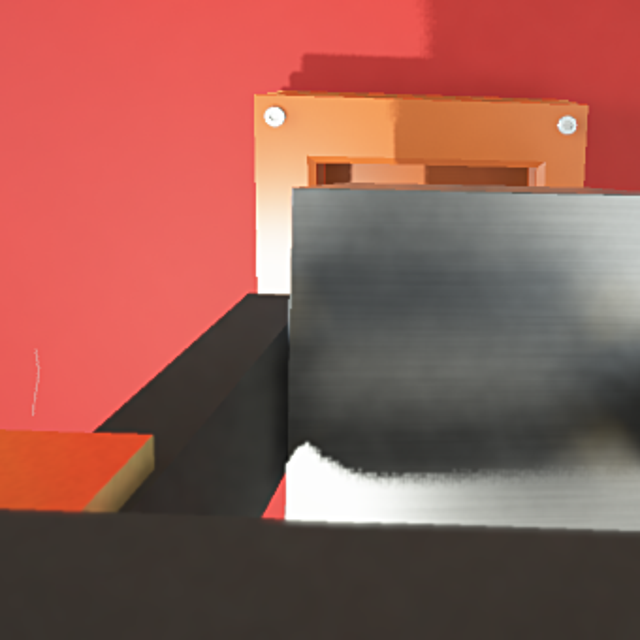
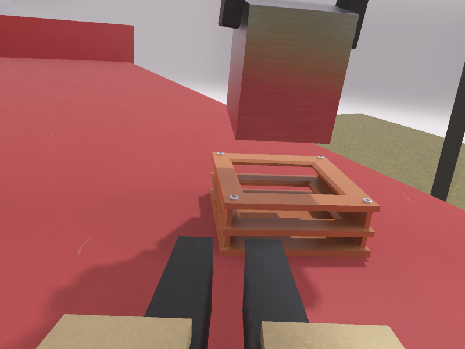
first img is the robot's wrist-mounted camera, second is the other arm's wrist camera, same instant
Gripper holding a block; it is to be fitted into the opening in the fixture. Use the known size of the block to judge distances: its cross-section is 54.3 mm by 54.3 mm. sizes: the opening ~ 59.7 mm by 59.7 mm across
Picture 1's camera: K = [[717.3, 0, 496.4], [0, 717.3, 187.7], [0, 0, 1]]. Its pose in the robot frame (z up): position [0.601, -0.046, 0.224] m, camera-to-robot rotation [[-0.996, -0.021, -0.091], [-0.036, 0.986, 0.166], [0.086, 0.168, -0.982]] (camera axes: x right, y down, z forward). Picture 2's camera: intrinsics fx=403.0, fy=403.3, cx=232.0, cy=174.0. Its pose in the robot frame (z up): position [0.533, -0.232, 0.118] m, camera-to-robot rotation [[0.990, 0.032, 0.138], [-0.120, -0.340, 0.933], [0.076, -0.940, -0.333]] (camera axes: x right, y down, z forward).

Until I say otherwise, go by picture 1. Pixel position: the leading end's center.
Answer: [469, 303]

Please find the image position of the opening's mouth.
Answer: [425, 273]

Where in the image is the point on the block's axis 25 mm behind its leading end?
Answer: [475, 326]

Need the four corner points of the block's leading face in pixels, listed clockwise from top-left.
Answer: [351, 182], [588, 187], [582, 420], [346, 422]

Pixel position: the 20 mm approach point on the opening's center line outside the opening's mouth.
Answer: [424, 296]

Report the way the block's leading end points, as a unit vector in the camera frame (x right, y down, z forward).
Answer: [-0.09, -0.02, 1.00]

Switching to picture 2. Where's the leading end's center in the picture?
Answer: [273, 124]

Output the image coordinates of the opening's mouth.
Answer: [282, 175]

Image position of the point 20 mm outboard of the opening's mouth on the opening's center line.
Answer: [285, 145]

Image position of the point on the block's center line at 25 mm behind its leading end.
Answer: [279, 84]

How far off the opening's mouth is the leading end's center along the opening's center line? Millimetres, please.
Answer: 34.3 mm

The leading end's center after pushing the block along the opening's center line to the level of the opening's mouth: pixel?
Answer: [268, 176]

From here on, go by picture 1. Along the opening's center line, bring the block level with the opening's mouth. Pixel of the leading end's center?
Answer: [463, 262]

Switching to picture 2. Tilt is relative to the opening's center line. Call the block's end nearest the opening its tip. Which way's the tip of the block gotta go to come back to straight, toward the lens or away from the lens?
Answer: Toward

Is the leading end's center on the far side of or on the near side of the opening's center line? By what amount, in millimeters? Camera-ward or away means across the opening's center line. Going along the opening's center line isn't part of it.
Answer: 5.6 mm to the near side

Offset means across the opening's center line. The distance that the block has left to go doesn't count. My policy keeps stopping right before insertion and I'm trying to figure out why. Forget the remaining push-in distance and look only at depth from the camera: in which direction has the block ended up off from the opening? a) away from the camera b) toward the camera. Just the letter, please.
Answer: b

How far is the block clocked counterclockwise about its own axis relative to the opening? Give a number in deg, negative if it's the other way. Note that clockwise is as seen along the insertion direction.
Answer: 0

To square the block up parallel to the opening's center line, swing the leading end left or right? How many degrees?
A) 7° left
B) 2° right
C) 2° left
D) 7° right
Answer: B

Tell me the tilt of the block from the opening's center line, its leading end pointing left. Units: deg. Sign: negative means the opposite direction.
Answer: 2

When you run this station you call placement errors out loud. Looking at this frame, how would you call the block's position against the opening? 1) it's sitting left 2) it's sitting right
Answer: 1

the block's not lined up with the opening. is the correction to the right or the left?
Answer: to the right

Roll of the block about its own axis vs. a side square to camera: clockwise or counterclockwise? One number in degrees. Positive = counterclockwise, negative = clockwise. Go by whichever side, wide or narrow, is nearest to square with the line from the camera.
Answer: 14
